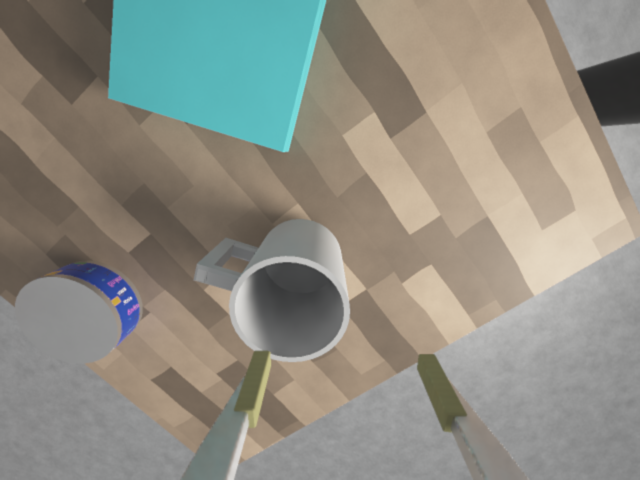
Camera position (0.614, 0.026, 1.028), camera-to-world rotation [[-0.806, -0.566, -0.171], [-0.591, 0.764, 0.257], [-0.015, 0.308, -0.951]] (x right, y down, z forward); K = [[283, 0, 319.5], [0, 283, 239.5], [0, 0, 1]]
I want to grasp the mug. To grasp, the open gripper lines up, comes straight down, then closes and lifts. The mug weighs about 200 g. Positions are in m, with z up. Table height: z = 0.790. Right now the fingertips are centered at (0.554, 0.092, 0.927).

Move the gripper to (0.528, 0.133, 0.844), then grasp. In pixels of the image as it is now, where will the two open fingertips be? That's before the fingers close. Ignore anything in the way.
(289, 335) and (372, 337)

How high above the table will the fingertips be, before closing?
0.054 m

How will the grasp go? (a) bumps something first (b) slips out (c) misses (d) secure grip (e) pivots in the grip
c

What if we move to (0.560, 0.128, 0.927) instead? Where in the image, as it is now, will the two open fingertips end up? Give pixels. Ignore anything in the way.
(218, 404) and (355, 406)

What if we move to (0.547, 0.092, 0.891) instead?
(294, 320) and (407, 322)
